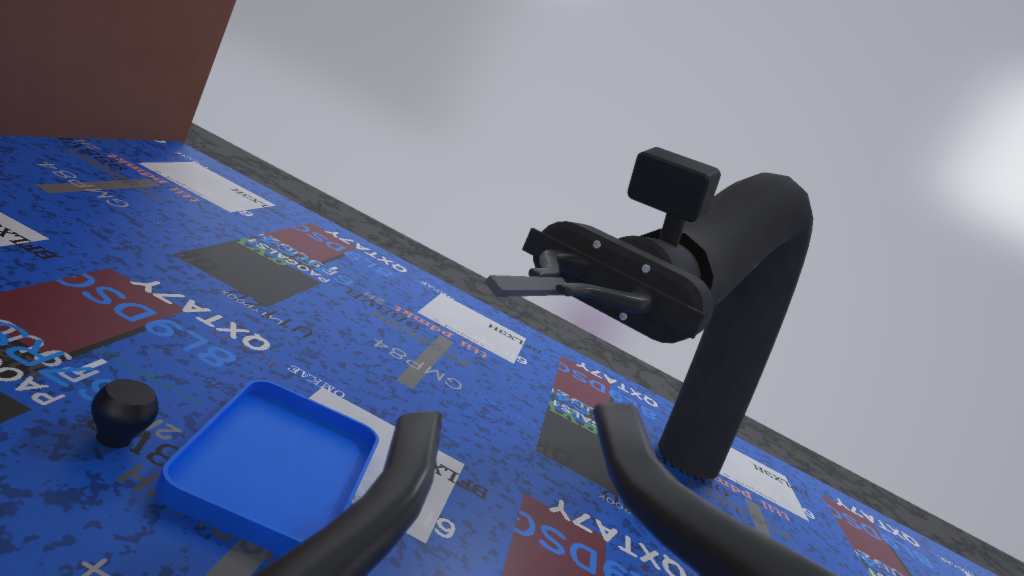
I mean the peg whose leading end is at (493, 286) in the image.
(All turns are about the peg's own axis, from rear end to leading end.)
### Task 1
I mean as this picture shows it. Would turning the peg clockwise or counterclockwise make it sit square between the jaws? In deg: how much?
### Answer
counterclockwise, 19.5°
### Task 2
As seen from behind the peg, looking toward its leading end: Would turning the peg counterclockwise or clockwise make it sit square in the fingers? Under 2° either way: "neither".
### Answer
clockwise
